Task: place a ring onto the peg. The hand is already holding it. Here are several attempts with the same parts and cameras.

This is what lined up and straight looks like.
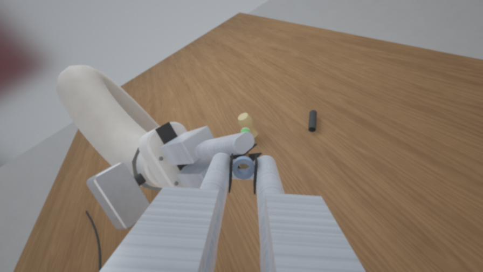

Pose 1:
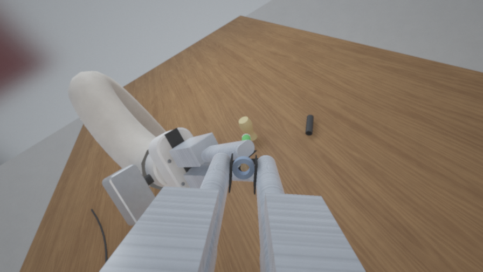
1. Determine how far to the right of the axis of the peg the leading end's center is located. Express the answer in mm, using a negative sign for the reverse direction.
-1.3

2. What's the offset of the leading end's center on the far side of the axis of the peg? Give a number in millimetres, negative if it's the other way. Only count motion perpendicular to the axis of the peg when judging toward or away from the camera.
-13.4
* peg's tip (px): (245, 168)
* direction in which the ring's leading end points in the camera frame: [0.03, -0.26, 0.96]

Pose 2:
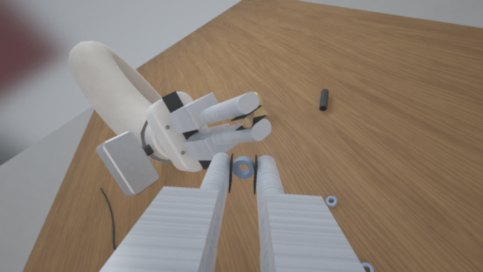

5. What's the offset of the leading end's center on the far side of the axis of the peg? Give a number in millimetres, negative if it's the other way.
28.3
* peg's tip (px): (247, 124)
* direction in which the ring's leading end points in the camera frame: [0.19, -0.41, 0.89]

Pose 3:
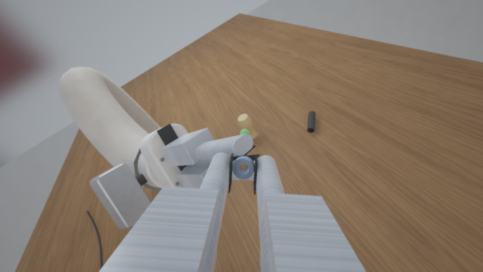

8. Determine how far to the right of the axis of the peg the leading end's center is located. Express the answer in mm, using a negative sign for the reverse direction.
1.4

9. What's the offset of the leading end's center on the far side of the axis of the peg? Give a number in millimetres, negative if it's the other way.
-3.3
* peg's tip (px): (242, 166)
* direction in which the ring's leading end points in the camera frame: [0.23, -0.24, 0.94]

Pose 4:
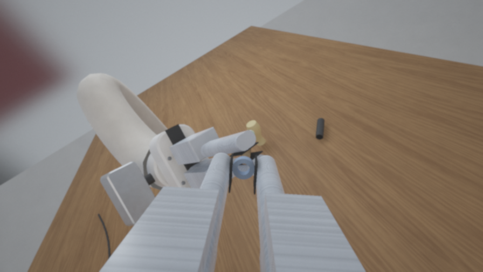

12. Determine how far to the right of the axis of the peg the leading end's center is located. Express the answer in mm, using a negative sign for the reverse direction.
0.1

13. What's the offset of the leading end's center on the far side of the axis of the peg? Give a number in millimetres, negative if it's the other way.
-0.1
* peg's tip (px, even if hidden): (244, 160)
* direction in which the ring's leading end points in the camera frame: [0.03, -0.26, 0.96]
